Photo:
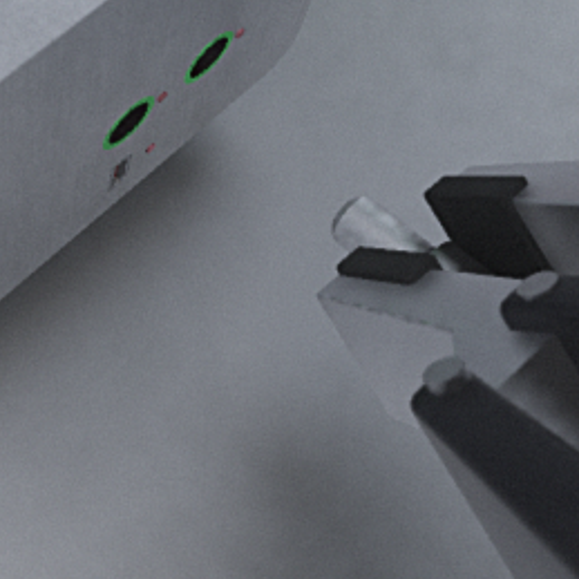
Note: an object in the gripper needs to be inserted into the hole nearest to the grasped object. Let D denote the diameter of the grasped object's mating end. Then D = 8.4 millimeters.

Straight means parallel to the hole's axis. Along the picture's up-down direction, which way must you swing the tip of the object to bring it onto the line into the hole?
Upward

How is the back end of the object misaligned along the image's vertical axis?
Tilted up

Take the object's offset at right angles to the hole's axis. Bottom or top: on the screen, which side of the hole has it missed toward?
bottom

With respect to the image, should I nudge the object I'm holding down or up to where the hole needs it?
up

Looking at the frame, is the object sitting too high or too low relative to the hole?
Too low

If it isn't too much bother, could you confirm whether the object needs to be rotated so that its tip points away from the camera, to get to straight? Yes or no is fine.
No
